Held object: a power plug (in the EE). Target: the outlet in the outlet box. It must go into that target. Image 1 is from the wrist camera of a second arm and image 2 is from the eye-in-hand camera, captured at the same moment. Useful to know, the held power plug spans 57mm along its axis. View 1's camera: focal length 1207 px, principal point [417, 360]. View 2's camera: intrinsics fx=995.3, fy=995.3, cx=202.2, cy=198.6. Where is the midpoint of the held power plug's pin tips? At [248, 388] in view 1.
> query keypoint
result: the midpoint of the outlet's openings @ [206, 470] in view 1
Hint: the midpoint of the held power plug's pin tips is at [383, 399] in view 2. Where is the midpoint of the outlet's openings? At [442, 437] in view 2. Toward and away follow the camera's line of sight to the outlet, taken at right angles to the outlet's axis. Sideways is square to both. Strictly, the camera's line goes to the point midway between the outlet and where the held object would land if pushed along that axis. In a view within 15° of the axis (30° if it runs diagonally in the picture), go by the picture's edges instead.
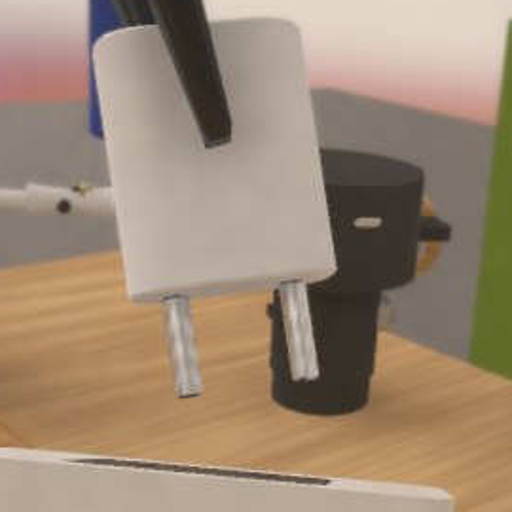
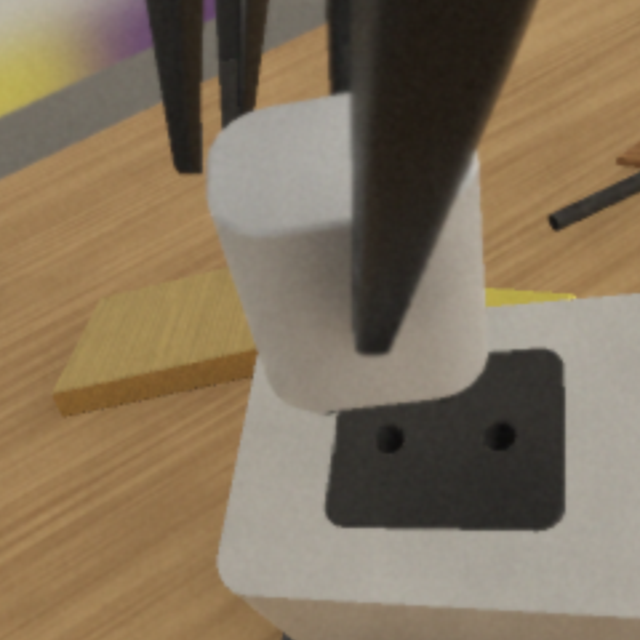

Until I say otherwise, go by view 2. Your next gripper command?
Tilt the power plug's back end 13 degrees left and 6 degrees away from the camera, pivoting on its tip. Roll it 13 degrees clockwise, as seen from its back end. Shift the power plug 4.4 mm right and 3.2 mm toward the camera. Then push it straight in.
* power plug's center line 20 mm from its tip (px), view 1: [230, 266]
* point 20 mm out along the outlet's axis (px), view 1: [219, 347]
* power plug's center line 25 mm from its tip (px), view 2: [365, 308]
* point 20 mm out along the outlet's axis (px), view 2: [402, 378]
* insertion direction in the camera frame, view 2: [0.47, 0.61, 0.64]
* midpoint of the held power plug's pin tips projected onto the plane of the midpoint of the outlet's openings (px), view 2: [411, 437]
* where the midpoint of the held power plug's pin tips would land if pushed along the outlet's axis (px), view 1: [239, 474]
